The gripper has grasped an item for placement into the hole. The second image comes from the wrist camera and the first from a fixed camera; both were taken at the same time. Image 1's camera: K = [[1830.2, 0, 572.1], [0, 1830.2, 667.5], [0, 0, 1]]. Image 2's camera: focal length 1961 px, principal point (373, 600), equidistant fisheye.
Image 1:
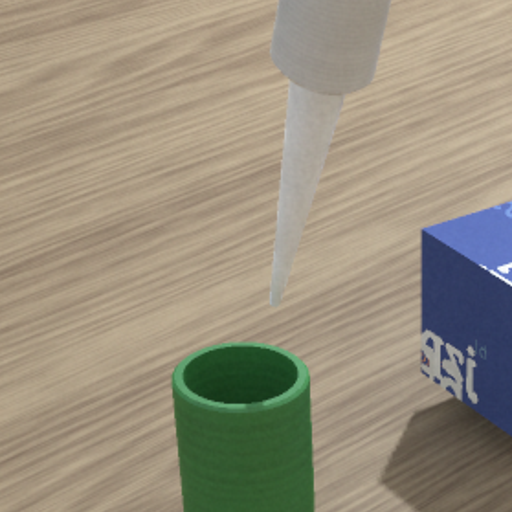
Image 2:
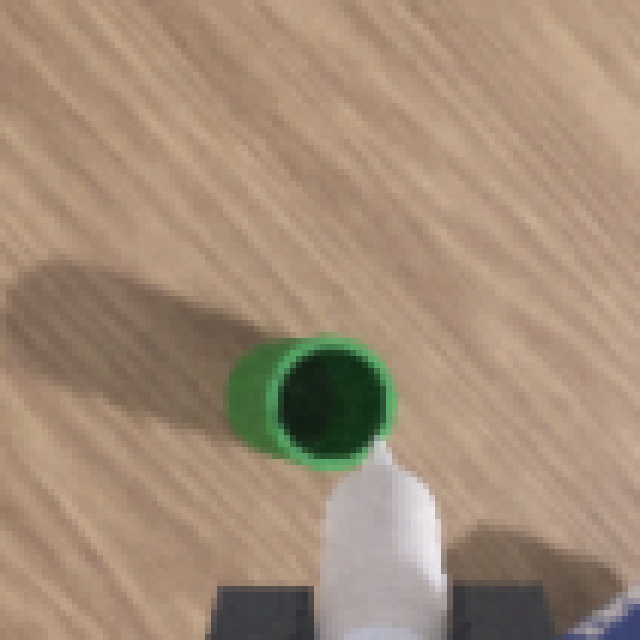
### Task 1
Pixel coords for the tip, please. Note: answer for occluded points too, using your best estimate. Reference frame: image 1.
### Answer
(274, 303)

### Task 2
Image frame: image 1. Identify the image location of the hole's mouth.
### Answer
(240, 374)

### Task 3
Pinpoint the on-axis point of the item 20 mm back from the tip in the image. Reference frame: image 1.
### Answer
(300, 173)

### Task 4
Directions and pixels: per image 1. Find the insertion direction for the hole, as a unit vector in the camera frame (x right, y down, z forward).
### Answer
[-0.06, 0.77, 0.63]

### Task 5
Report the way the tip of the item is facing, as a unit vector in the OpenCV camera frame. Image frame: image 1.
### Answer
[-0.27, 0.62, 0.74]

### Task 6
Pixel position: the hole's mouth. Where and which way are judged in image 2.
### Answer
(332, 403)

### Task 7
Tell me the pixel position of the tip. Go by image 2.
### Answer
(379, 442)

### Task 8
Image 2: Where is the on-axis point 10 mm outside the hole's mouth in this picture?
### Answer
(347, 405)

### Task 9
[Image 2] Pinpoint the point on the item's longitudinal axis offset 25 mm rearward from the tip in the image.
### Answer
(379, 494)

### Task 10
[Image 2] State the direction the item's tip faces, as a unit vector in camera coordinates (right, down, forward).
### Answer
[0.00, -0.31, 0.95]

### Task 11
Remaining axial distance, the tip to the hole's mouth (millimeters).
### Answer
7.5 mm

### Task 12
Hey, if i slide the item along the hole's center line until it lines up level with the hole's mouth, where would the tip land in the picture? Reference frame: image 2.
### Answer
(366, 439)

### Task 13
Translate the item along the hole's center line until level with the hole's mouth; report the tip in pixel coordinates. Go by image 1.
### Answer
(277, 355)

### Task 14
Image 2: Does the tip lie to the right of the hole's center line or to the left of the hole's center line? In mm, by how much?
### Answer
Right, 4.5 mm

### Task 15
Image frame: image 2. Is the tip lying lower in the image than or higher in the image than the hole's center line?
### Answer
Lower

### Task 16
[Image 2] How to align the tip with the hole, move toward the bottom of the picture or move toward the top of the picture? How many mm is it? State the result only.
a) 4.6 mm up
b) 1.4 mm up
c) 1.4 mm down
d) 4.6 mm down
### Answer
a

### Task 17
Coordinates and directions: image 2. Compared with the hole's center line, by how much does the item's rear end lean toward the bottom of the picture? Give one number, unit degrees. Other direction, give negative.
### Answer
11

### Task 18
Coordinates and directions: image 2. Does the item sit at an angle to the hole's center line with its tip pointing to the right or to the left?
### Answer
Right

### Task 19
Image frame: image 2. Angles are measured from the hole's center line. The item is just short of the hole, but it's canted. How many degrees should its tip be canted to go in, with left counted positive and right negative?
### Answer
+12°

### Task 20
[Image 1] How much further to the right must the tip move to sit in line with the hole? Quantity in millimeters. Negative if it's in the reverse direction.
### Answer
-4.7

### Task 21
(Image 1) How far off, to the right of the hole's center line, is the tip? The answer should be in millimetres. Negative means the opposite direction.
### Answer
4.7
